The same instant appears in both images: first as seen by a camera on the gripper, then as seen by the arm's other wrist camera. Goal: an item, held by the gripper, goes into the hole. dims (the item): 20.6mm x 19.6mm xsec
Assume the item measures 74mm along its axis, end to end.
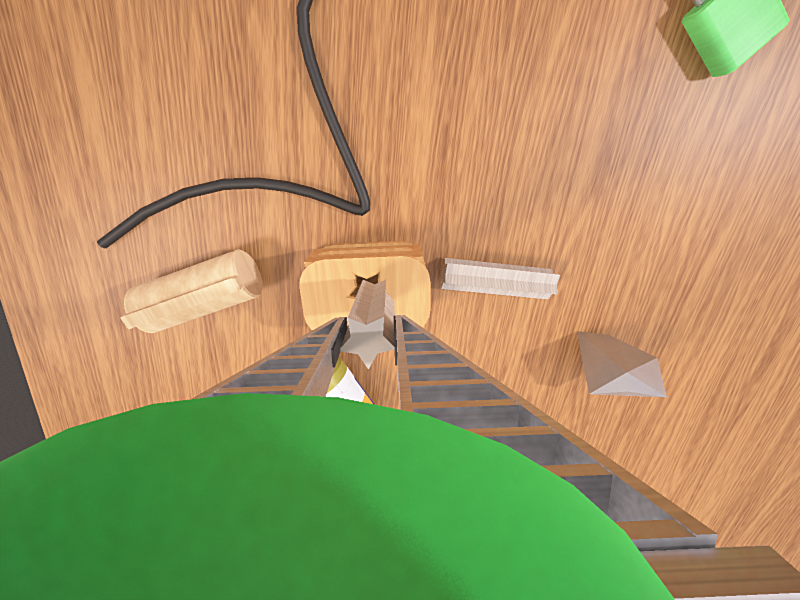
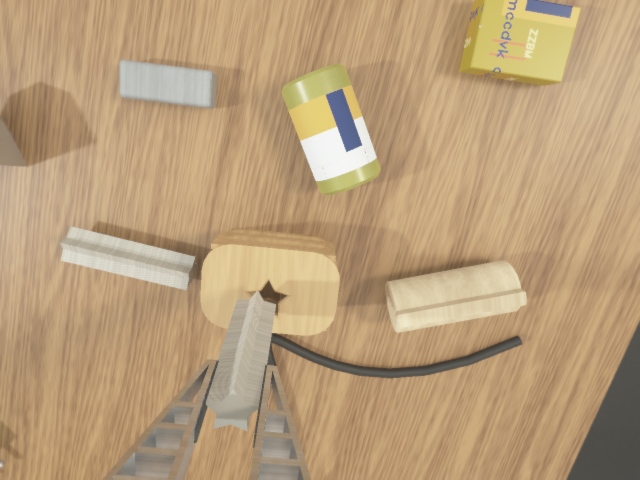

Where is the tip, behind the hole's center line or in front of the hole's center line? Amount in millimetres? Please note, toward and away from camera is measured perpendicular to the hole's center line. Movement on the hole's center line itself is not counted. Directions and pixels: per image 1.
in front, 1 mm

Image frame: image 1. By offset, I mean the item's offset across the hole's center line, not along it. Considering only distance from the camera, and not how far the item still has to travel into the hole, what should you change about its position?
Move it farther from the camera

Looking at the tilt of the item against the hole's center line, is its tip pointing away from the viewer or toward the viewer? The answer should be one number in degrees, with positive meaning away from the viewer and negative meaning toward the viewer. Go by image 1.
8
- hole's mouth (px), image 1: (367, 289)
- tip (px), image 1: (375, 295)
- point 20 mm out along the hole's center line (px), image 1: (365, 303)
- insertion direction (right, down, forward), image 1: [-0.03, -0.37, 0.93]
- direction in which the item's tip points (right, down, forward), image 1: [-0.03, -0.23, 0.97]
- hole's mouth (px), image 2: (267, 300)
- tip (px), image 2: (256, 307)
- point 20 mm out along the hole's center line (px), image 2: (263, 315)
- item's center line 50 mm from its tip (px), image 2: (241, 370)
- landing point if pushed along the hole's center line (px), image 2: (258, 300)
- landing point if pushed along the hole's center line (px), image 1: (375, 288)
